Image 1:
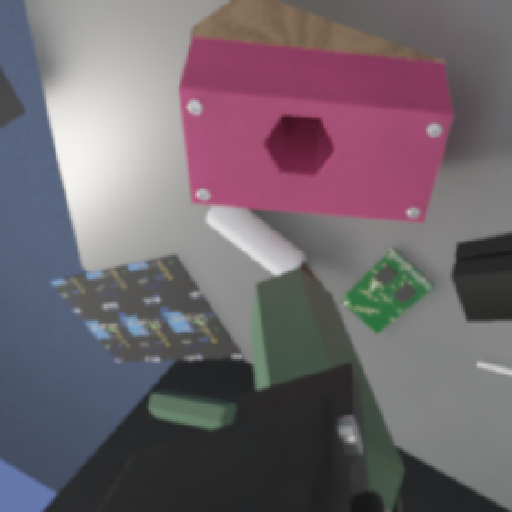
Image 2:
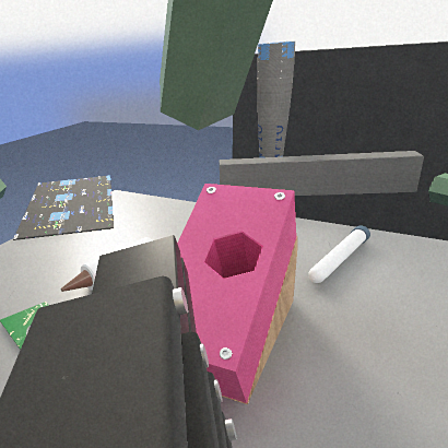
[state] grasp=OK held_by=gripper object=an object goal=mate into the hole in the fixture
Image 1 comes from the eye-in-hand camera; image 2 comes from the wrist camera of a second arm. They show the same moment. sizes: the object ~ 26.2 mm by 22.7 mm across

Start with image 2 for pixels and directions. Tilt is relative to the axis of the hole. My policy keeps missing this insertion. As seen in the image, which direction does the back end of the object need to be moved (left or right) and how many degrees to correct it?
Left, 18 degrees
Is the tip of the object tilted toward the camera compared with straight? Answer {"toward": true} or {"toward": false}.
{"toward": false}
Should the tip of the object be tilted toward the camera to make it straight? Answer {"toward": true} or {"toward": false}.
{"toward": true}
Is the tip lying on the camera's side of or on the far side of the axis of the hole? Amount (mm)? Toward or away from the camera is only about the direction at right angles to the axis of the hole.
0 mm
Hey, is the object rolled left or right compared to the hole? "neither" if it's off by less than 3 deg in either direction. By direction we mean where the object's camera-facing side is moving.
Right
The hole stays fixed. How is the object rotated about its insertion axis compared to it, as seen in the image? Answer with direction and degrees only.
counterclockwise 23 degrees
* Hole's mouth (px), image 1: [300, 147]
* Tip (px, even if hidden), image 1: [290, 308]
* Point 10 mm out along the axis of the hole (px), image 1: [299, 163]
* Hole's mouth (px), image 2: [232, 254]
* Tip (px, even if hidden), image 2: [195, 99]
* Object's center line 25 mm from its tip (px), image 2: [210, 30]
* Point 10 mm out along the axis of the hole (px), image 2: [229, 240]
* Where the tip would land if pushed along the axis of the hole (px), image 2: [232, 254]
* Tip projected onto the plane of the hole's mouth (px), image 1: [300, 147]
